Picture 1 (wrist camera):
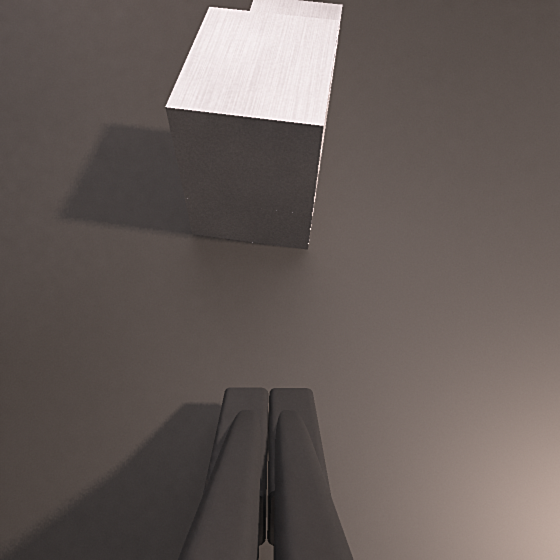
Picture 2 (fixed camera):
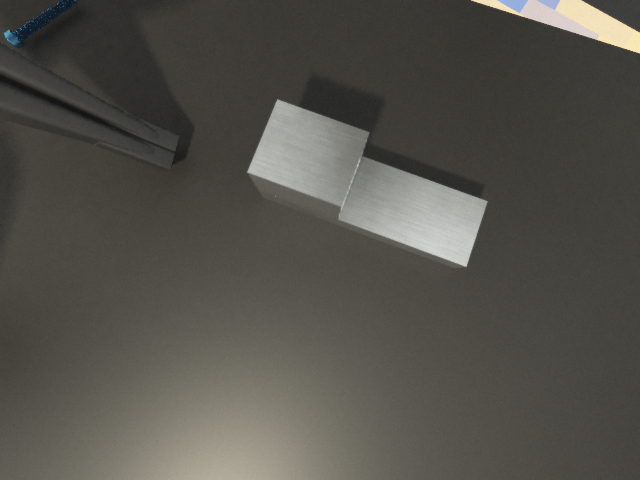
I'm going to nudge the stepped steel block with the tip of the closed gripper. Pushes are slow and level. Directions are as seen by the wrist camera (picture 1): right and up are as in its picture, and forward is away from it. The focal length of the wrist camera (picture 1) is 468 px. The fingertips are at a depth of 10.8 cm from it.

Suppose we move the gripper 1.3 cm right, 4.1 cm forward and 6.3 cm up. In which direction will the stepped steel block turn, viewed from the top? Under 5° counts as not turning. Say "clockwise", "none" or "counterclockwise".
counterclockwise
